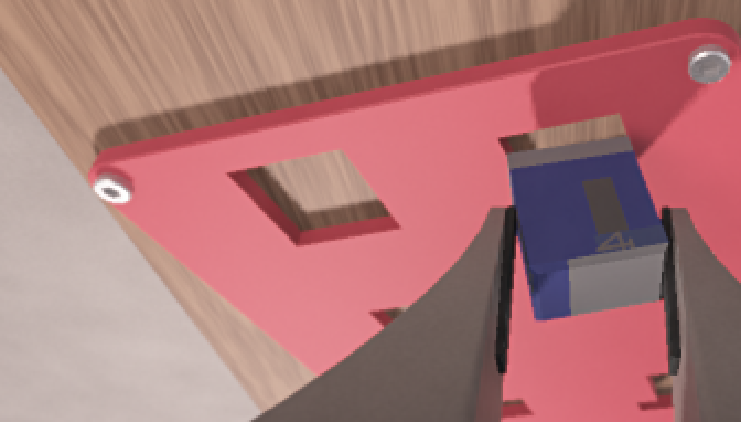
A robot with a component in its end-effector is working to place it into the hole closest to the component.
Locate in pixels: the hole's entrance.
(569, 154)

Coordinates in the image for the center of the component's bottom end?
(567, 170)

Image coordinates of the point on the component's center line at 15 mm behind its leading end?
(585, 232)

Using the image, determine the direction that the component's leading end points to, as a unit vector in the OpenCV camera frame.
[-0.19, -0.71, 0.68]

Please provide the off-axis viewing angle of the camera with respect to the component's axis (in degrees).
43.5

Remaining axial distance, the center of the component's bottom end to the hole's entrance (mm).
4.2 mm

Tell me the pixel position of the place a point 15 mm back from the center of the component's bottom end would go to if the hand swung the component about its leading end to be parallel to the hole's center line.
(565, 240)

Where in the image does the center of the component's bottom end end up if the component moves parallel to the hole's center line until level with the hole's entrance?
(568, 152)

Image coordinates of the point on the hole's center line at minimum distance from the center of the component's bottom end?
(568, 172)

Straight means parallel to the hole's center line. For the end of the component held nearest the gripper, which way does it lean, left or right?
right

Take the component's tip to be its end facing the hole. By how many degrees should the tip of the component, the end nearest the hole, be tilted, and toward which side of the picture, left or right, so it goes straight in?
11.9° to the right

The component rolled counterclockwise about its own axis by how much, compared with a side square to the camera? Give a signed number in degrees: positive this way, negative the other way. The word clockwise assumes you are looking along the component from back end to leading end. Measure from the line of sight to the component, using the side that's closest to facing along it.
-10.1

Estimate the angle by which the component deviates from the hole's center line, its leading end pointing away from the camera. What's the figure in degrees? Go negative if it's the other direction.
6.3

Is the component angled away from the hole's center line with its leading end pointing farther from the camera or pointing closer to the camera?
farther

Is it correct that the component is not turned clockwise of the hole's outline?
No

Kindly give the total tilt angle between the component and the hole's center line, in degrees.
13.4
